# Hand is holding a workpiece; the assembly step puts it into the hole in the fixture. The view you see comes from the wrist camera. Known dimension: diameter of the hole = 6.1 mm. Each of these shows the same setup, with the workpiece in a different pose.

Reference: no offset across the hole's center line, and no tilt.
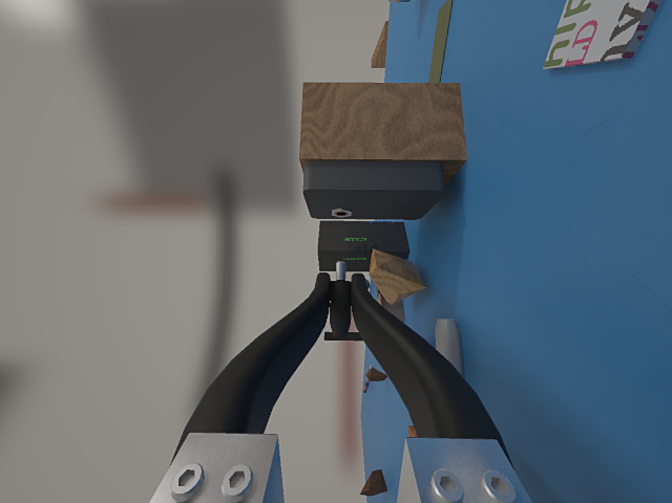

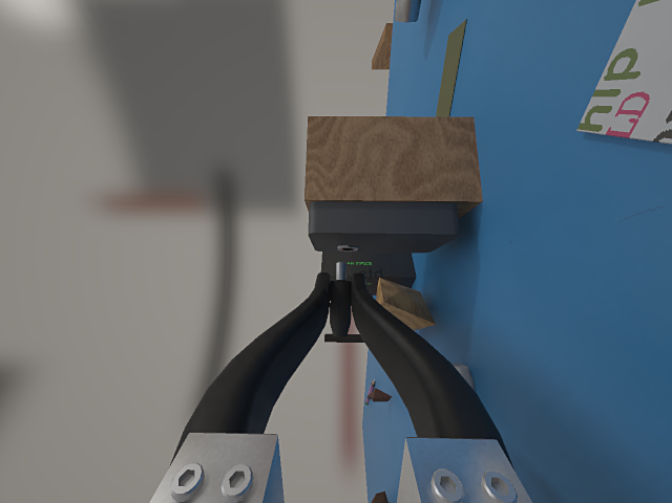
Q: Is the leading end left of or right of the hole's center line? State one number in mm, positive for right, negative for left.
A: -3.7

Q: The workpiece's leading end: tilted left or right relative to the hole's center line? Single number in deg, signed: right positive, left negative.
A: 0

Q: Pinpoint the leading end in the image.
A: (340, 261)

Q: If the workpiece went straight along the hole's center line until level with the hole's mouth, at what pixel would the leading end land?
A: (341, 250)

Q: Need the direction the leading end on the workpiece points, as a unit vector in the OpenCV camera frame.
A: [0.02, -0.98, 0.20]

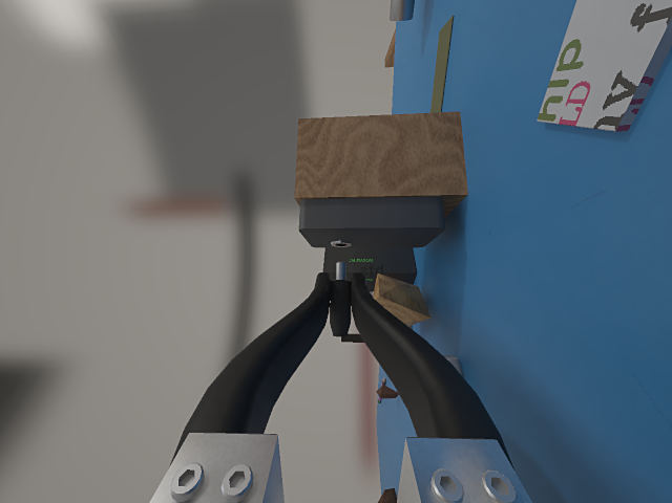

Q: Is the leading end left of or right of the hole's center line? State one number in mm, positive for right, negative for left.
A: -0.1

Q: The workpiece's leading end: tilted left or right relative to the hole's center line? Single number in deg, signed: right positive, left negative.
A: 0

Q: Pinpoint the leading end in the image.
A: (340, 261)

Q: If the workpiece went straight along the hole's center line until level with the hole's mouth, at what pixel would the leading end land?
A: (341, 244)

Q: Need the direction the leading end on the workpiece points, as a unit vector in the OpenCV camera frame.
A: [0.02, -0.98, 0.20]

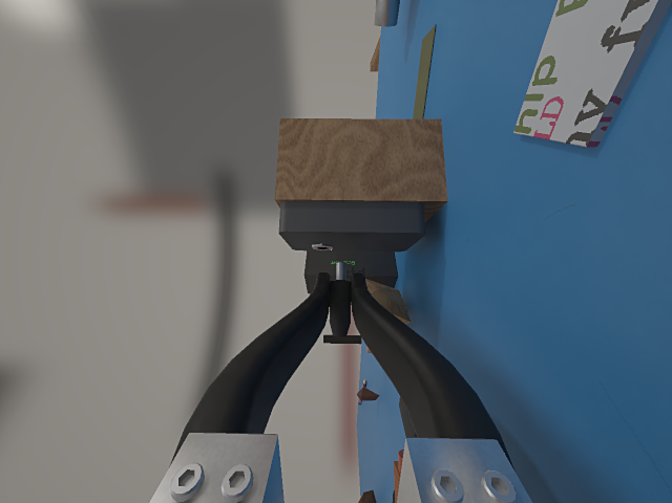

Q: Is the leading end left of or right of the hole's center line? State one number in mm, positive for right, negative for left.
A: 10.7

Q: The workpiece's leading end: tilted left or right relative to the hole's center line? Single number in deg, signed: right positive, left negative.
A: 0

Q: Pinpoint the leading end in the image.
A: (341, 261)

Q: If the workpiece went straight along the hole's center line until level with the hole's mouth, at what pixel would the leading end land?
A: (341, 248)

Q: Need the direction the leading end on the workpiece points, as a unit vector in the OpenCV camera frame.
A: [0.02, -0.98, 0.20]

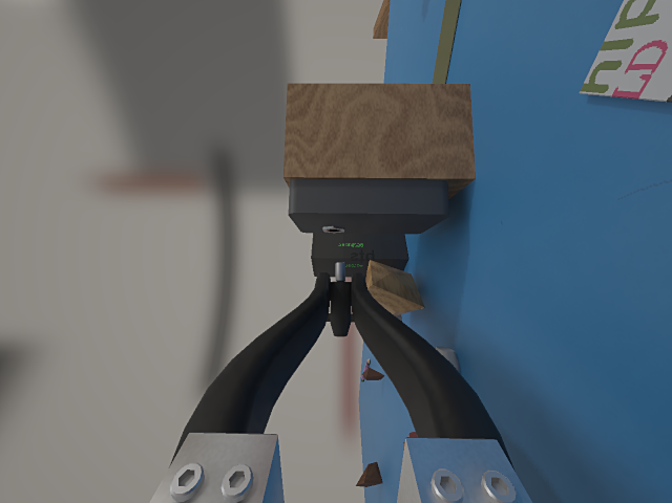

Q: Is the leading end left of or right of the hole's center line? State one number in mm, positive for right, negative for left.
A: 4.0

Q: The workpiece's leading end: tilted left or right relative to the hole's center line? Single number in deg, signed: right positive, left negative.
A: -1

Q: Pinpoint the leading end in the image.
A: (340, 261)

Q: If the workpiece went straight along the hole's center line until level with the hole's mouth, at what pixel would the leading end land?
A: (340, 233)

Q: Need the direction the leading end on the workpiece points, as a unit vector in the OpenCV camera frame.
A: [0.00, -0.99, 0.10]
